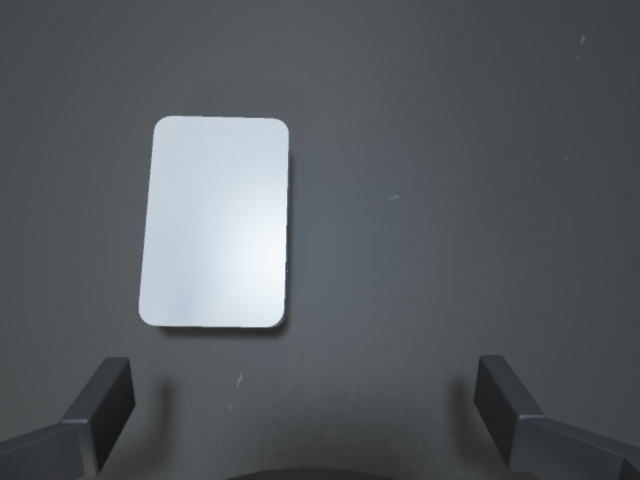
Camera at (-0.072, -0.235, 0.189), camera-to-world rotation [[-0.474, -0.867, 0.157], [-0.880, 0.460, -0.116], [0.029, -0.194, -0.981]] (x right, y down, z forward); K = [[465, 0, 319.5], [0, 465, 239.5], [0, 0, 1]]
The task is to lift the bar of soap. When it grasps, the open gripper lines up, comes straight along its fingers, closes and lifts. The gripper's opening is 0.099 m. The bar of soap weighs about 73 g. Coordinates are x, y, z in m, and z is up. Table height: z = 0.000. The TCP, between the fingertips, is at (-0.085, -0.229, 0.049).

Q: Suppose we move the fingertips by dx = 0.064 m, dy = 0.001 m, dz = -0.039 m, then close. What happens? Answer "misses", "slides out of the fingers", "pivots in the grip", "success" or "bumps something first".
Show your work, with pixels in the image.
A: Open fingertips: (99, 222) and (352, 222)
Their height above the table: 0.010 m
Way in: clear.
The fingers overlap it by 0.019 m from their tips.
Width at the pads: 0.050 m
Once gripped, the pads press on it head-on.
Weight: about 73 g
Center of mass: (222, 224)
The pads can hold that.
Answer: success

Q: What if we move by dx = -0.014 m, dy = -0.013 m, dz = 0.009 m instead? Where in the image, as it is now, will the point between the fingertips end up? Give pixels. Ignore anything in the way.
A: (375, 408)

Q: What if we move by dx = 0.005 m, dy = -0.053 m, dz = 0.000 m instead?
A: (453, 277)
